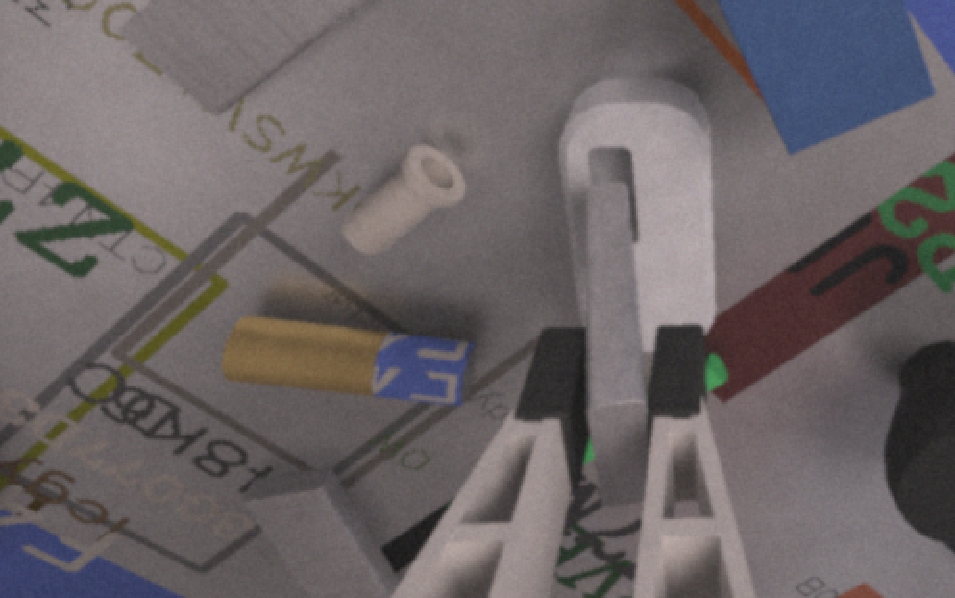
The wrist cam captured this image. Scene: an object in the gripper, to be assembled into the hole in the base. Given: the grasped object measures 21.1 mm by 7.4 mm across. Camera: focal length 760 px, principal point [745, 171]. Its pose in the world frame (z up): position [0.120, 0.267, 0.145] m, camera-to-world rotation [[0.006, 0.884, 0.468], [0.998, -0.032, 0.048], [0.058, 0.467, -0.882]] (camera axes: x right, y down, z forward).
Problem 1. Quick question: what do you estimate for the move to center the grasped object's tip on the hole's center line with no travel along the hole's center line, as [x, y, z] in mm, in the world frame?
[-1.2, -0.3, 0.0]
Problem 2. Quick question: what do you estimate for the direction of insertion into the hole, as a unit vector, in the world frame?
[0.00, 0.00, -1.00]
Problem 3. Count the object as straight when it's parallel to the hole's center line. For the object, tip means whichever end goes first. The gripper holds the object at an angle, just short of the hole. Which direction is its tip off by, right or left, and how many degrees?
Left, 8 degrees
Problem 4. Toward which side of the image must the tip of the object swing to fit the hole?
Right
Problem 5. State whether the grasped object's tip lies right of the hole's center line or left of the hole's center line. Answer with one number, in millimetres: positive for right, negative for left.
0.6
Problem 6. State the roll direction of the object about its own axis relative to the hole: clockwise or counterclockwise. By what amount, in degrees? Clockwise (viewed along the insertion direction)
0°
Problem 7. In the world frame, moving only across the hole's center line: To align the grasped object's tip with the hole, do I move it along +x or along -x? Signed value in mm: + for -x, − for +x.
1.2
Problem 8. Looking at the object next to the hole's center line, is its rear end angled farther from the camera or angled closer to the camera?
farther
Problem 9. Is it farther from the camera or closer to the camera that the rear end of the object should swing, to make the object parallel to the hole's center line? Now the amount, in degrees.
closer, 4°
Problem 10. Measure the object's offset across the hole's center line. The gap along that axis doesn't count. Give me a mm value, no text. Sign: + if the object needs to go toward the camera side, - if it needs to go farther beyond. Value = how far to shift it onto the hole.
1.1
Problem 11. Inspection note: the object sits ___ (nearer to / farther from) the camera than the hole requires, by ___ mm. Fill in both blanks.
Farther from, 1.1 mm
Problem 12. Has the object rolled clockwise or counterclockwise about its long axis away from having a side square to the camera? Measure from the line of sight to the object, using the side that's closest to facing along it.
counterclockwise
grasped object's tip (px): [611, 230]
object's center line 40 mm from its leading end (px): [620, 401]
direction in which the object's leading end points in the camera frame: [-0.18, -0.54, 0.82]
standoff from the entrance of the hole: 9.8 mm
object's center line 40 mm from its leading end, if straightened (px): [582, 385]
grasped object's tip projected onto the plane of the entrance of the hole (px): [616, 203]
